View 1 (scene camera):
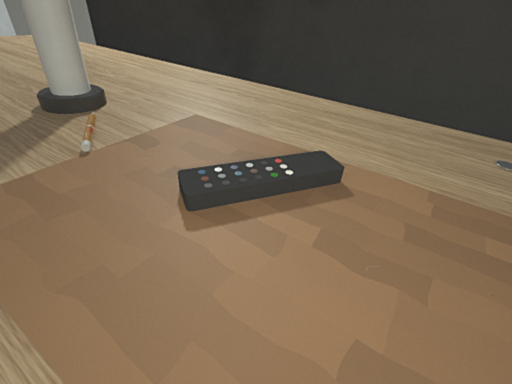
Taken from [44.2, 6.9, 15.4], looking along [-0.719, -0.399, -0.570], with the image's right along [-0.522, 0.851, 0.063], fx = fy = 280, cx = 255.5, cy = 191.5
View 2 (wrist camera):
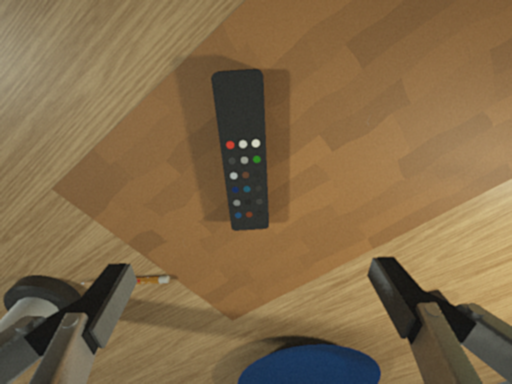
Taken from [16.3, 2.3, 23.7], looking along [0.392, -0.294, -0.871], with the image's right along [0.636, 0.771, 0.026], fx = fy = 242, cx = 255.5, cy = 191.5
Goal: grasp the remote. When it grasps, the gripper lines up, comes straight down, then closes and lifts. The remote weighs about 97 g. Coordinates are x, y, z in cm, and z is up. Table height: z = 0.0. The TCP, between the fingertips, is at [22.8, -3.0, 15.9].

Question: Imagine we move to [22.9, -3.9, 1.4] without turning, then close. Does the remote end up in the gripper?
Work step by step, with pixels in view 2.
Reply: Open fingertips: [190, 162] and [297, 160]
Their height above the table: 1.4 cm
Way in: clear.
The fingers overlap it by 0.3 cm from their tips.
Width at the pads: 4.3 cm
Once gripped, the pads press on it head-on.
Weight: about 97 g
Center of mass: [244, 160], 0.2 cm horizontally from the middle of where it's gripped
The pads can hold that.
Answer: Yes.
